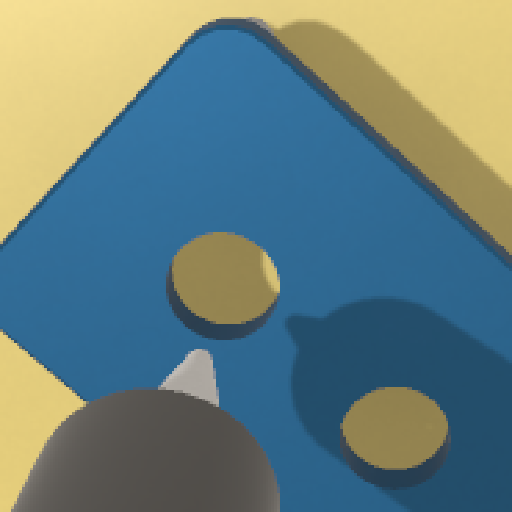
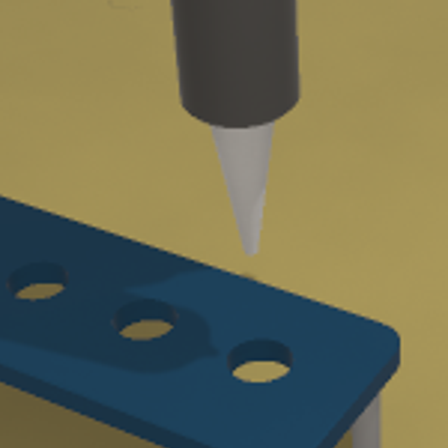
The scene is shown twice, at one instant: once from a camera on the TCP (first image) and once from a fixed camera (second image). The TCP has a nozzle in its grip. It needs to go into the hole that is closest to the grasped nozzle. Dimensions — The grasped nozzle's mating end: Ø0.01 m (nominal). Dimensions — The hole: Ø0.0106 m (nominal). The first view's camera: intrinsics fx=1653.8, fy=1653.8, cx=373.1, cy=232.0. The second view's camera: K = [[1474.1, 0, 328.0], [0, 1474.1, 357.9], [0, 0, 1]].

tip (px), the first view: [200, 360]
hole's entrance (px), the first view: [222, 287]
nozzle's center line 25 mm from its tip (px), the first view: [157, 497]
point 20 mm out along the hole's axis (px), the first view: [198, 363]
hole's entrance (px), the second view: [259, 360]
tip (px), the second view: [251, 251]
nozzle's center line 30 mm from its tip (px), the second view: [238, 69]
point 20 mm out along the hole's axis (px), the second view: [252, 257]
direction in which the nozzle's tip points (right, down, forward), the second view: [0.02, 0.77, 0.63]
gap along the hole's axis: 21.7 mm
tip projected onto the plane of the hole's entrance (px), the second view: [258, 363]
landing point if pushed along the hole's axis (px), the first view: [226, 278]
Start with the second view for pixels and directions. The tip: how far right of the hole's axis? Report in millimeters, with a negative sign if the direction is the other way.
-0.2
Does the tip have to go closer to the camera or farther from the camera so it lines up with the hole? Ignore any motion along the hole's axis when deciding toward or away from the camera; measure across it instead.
farther
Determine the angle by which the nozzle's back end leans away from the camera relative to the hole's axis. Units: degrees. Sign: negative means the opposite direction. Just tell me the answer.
1
